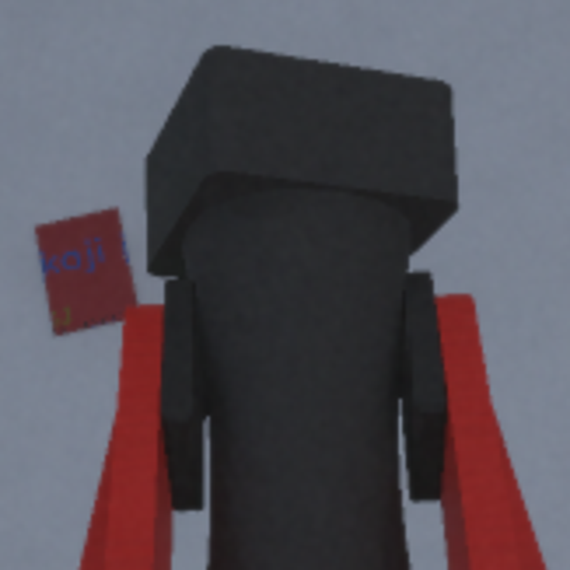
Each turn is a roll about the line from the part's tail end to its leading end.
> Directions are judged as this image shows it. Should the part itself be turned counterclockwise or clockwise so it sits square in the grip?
counterclockwise

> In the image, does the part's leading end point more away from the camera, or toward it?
away

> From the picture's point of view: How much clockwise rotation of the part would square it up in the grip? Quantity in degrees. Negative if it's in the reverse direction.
-19.6
